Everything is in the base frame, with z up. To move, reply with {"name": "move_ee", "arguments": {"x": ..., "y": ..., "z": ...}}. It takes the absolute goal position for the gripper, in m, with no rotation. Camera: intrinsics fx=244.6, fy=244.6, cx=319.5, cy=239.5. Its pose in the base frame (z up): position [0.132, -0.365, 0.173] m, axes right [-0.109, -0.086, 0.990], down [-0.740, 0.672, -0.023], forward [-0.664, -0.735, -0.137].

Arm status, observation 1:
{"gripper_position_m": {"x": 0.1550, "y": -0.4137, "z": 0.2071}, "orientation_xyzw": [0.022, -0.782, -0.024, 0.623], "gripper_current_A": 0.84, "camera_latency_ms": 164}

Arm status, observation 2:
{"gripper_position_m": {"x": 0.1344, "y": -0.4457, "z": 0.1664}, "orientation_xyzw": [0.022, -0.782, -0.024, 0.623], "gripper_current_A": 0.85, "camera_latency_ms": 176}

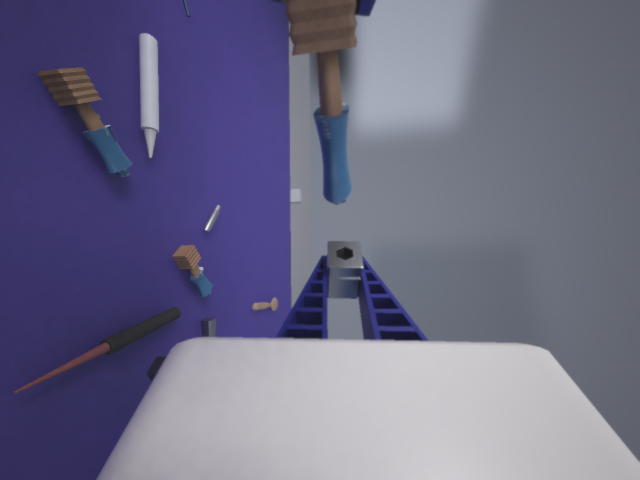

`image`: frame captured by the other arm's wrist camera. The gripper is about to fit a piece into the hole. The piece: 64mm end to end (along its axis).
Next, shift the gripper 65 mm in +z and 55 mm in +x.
{"name": "move_ee", "arguments": {"x": 0.1894, "y": -0.4457, "z": 0.2314}}
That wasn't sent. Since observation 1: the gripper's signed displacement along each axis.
{"x": -0.0206, "y": -0.0320, "z": -0.0407}
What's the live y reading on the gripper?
-0.4457
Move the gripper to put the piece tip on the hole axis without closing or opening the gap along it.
{"name": "move_ee", "arguments": {"x": 0.1340, "y": -0.4398, "z": 0.1705}}
